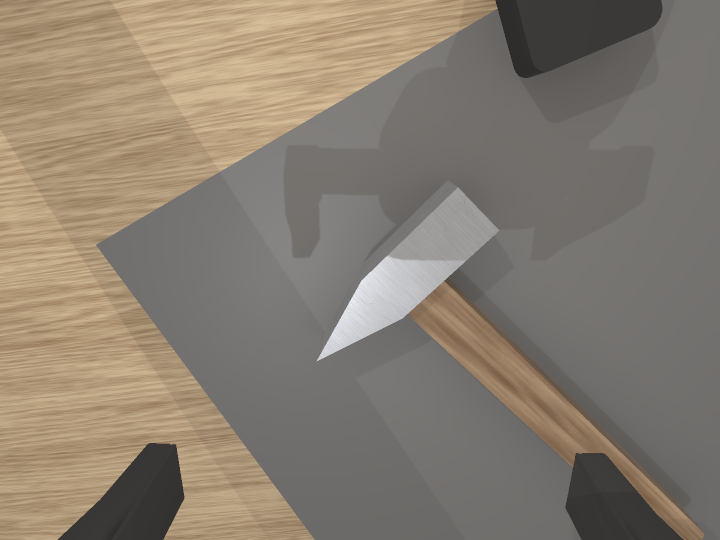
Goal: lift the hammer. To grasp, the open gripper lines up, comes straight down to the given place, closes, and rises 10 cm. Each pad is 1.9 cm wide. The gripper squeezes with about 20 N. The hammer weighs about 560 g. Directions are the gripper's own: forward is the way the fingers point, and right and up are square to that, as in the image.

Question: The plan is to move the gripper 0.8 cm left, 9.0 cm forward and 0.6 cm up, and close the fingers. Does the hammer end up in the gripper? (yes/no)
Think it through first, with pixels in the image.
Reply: Open fingertips: (241, 319) and (470, 322)
Their height above the table: 3.1 cm
Way in: clear.
Between the pads: nothing. They close 0.3 cm short of it.
Answer: no

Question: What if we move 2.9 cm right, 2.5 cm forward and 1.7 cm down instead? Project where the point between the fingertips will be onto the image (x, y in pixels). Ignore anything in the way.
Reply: (455, 463)

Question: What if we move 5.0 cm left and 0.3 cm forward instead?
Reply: (200, 463)

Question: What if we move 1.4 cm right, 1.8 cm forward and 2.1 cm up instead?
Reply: (419, 377)

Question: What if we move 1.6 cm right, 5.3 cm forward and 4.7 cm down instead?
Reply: (407, 470)

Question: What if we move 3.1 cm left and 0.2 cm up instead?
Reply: (263, 468)
